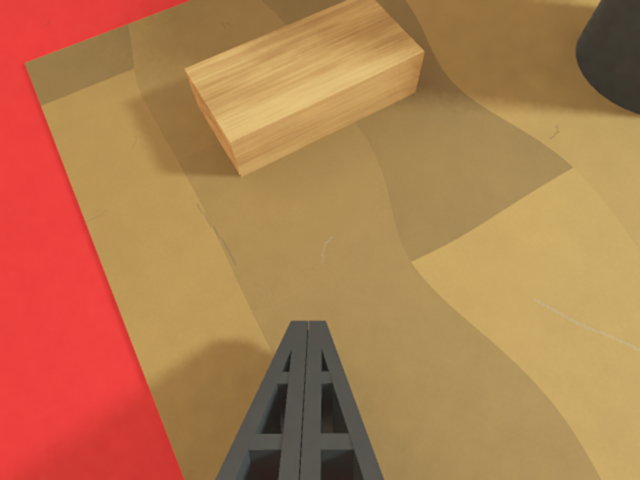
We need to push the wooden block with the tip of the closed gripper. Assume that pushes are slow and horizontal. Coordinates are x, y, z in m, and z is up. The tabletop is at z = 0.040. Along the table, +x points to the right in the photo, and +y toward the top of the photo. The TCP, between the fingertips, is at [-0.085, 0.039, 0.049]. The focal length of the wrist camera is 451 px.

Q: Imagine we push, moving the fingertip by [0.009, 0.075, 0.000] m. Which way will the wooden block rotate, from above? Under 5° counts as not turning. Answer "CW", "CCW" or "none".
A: CCW
